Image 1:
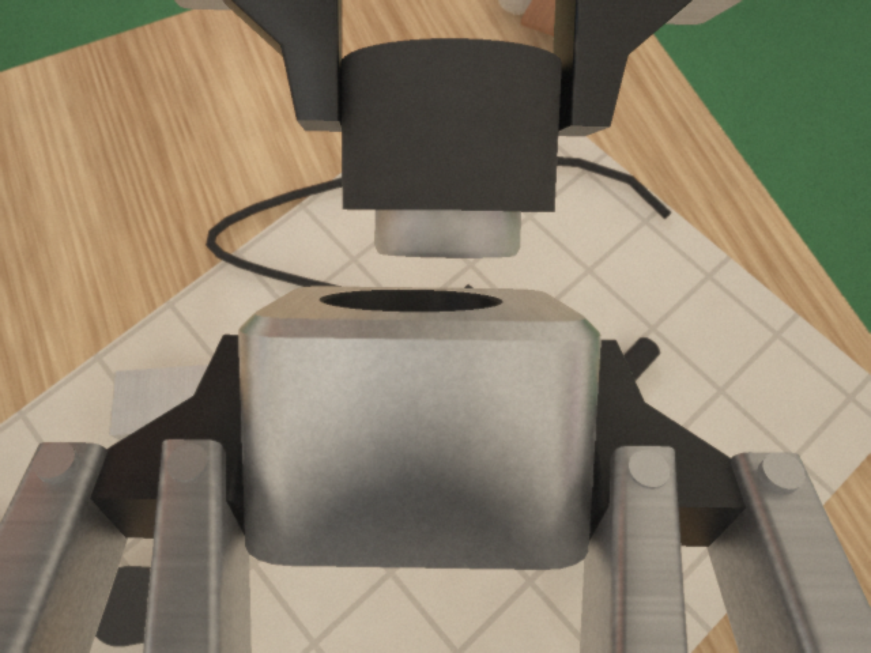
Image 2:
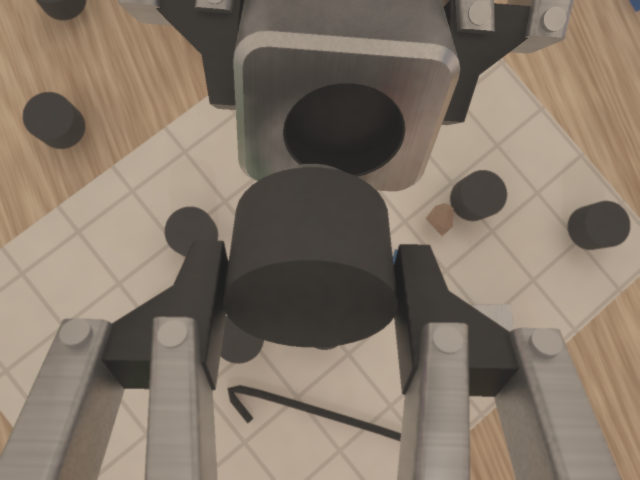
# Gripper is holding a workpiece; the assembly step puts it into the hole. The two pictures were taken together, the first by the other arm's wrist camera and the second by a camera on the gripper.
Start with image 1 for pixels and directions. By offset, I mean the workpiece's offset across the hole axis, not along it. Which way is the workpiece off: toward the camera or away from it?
Away from the camera, 13.9 mm.

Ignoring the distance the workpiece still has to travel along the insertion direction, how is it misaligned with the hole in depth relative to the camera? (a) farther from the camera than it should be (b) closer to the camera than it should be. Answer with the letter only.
a

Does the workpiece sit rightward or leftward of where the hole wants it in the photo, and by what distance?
Rightward, 5.0 mm

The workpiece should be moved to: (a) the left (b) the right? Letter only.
a
